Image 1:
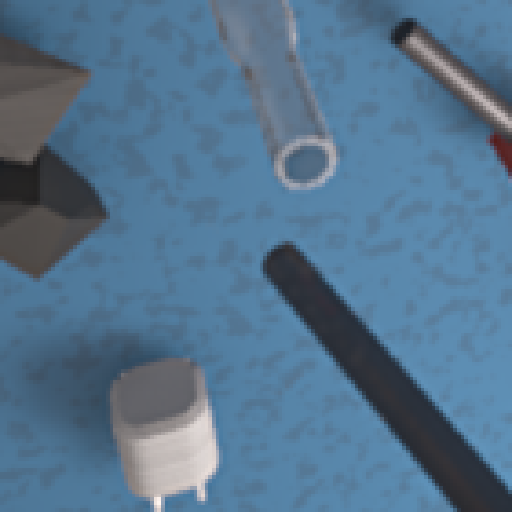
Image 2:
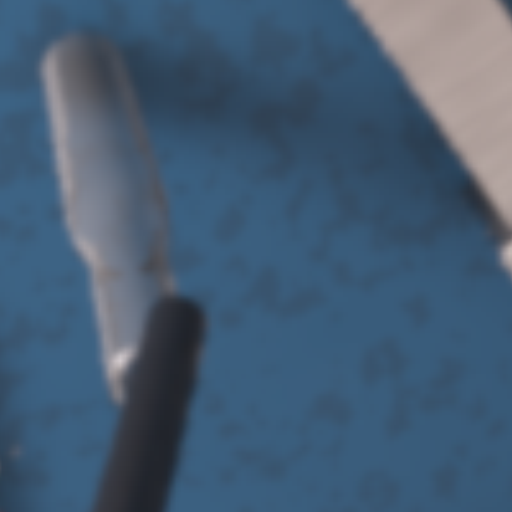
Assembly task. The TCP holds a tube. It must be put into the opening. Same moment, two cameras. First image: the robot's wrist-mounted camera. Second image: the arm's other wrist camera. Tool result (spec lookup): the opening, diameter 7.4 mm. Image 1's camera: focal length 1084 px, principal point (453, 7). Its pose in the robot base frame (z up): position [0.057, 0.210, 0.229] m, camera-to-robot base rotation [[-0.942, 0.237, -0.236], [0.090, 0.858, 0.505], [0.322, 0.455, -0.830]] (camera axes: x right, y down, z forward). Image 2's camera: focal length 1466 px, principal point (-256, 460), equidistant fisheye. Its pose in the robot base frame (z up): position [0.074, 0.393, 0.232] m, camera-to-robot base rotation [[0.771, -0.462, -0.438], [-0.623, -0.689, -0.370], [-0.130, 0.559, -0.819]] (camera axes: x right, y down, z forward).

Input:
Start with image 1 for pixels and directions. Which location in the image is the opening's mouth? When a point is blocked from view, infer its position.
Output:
(306, 164)
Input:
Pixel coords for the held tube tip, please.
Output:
(280, 260)
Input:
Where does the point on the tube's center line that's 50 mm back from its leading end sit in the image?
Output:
(479, 496)
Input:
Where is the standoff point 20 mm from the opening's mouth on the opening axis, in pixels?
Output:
(336, 246)
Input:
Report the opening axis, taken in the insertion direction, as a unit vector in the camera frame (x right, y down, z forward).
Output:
[-0.32, -0.46, 0.83]
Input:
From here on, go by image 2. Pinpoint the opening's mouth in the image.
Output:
(154, 382)
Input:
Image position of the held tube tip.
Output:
(177, 321)
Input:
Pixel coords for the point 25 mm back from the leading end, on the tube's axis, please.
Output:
(135, 486)
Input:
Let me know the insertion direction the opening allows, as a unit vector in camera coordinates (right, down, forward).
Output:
[0.13, -0.56, 0.82]
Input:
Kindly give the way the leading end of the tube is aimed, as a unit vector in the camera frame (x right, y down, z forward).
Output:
[0.36, -0.65, 0.67]
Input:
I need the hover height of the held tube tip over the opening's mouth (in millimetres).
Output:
8 mm
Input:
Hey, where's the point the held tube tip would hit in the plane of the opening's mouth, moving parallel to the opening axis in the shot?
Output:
(167, 283)
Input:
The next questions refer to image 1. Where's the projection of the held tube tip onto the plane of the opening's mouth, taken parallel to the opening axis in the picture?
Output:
(270, 225)
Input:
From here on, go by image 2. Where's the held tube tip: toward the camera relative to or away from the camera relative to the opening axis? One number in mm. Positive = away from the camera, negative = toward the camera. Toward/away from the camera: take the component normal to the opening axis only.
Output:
-12
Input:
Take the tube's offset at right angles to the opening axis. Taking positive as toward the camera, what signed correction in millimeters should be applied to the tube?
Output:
-12 mm
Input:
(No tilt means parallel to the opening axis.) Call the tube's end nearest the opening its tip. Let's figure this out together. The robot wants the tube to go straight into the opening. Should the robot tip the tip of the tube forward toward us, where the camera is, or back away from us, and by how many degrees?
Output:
Back away from us, 4 degrees.
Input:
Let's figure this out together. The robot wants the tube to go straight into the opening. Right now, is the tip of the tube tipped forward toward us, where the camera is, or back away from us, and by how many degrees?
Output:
Forward toward us, 4 degrees.
